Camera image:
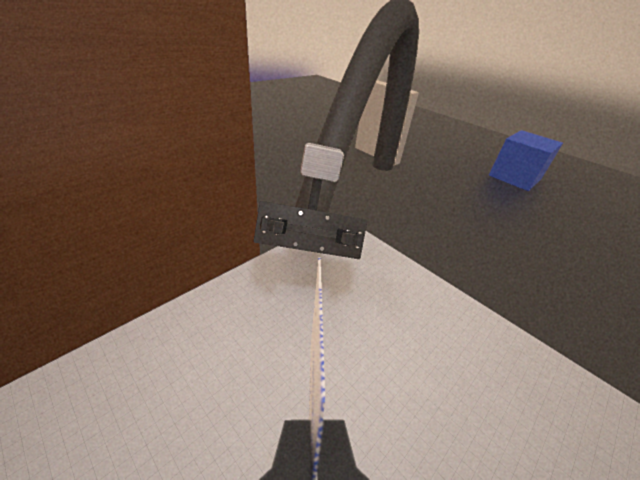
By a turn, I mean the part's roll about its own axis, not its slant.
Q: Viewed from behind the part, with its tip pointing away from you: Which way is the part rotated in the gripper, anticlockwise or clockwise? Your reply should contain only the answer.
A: clockwise
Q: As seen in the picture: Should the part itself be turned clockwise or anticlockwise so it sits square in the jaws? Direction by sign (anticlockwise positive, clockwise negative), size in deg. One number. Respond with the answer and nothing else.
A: 4
